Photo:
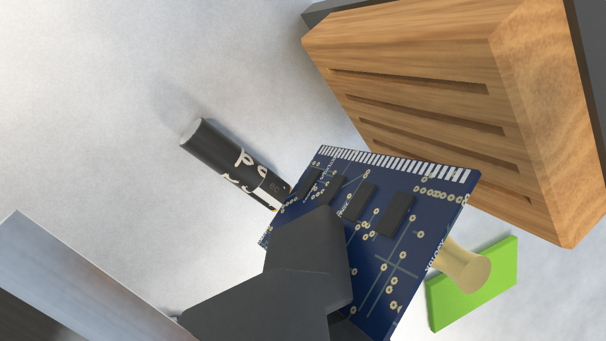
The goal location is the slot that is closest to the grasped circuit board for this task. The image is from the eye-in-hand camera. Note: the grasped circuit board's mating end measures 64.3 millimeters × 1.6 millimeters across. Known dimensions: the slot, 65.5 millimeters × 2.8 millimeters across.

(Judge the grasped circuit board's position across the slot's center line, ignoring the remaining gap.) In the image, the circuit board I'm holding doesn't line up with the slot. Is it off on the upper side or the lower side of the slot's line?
upper
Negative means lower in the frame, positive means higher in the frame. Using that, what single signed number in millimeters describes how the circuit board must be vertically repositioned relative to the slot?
-4 mm
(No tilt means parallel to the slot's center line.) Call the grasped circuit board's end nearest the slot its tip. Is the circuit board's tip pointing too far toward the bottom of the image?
No
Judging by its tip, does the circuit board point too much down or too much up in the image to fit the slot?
up
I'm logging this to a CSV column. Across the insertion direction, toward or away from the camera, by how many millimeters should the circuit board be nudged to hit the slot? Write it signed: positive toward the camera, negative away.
-1
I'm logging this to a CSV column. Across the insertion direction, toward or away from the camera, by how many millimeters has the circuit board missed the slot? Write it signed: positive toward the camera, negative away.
1
